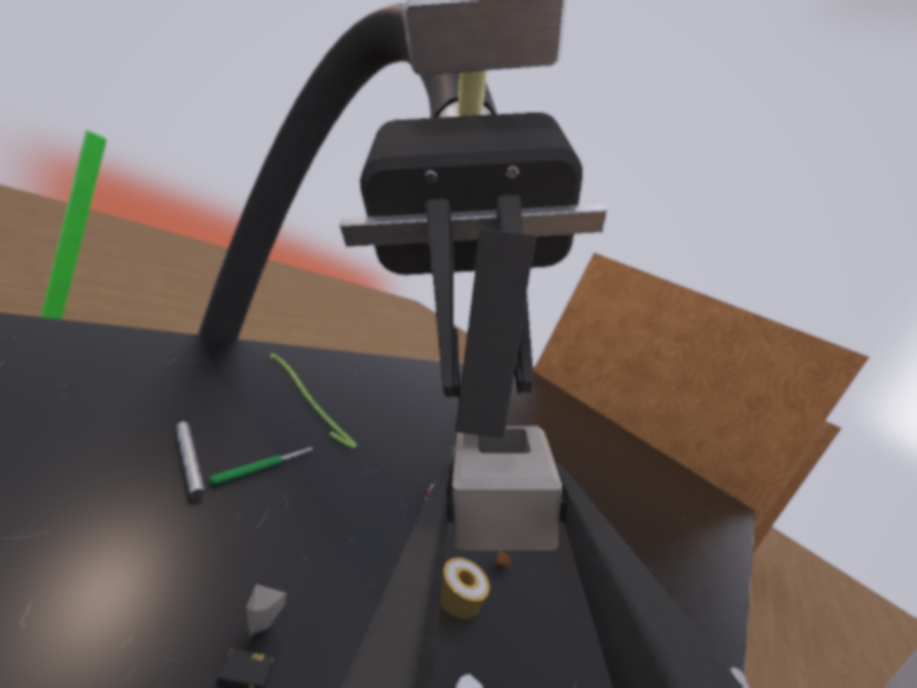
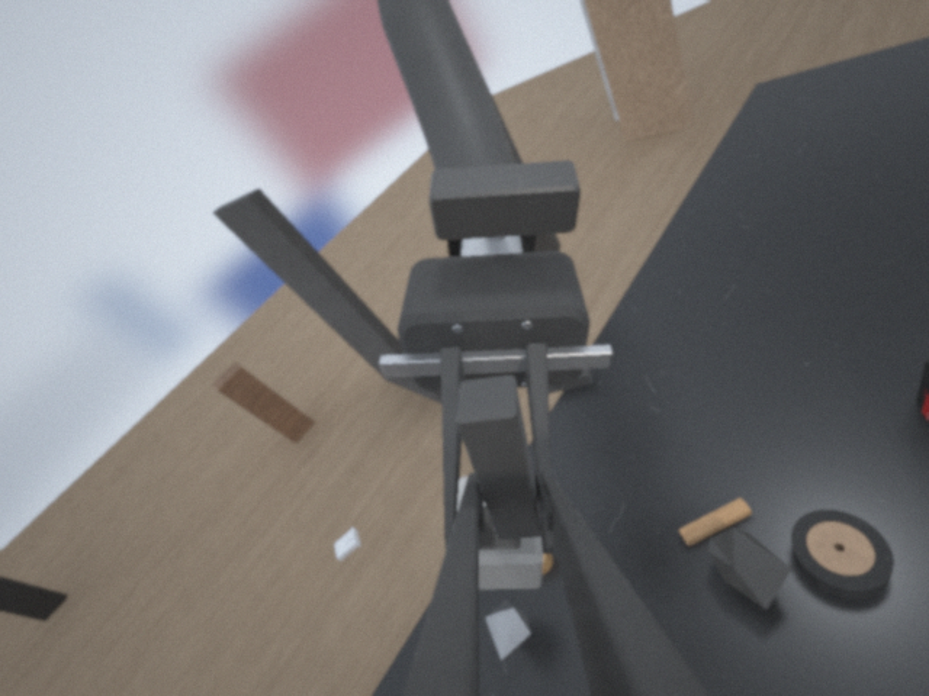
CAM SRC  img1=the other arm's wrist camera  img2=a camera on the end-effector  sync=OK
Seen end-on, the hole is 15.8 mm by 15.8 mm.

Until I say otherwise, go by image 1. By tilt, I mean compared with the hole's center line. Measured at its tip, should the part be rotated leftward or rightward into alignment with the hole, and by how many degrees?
Rightward, 7°
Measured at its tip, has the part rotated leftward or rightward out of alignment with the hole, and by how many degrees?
Leftward, 7°
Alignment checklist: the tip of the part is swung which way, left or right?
left
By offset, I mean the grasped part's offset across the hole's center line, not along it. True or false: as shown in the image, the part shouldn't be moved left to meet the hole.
True
